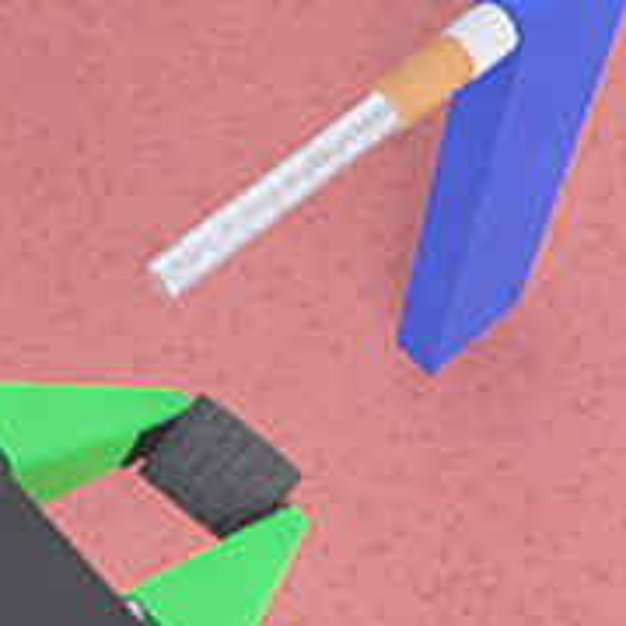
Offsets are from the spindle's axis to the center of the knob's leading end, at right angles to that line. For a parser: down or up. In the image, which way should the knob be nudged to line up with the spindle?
up
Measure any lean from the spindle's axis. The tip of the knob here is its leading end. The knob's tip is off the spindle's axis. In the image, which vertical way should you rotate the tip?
Down
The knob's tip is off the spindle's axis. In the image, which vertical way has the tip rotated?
Up
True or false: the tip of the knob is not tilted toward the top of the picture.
False
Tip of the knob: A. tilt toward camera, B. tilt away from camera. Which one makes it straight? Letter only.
B
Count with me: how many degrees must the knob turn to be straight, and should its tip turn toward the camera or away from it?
12 degrees, away from the camera.
